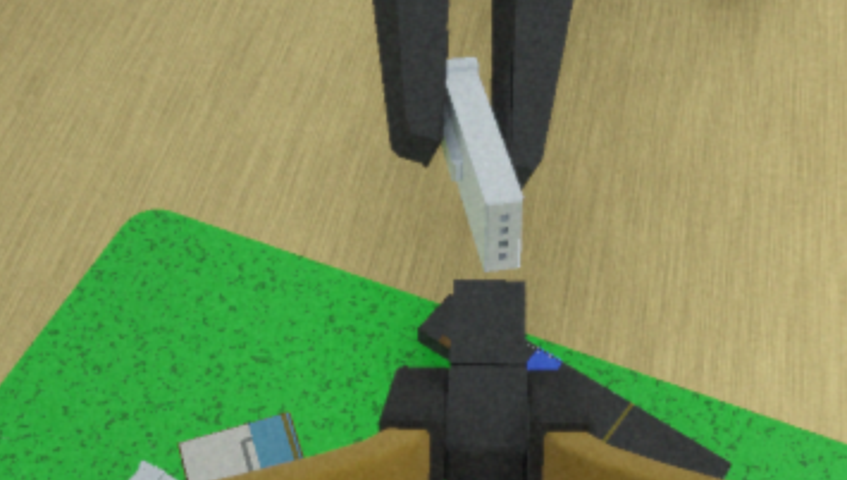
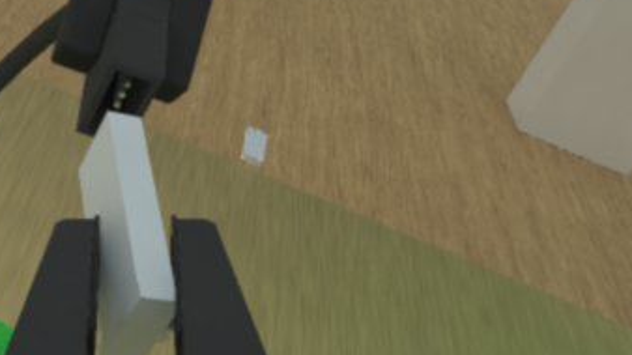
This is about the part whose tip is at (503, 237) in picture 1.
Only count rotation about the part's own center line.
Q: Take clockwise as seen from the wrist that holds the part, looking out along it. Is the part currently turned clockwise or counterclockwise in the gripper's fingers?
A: Clockwise
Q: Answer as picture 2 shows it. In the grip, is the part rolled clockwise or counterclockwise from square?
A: Clockwise
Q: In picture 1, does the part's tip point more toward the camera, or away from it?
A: Toward
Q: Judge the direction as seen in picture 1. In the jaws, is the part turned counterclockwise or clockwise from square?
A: Counterclockwise
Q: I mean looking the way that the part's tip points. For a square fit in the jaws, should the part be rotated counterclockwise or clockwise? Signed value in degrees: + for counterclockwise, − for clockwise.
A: 22
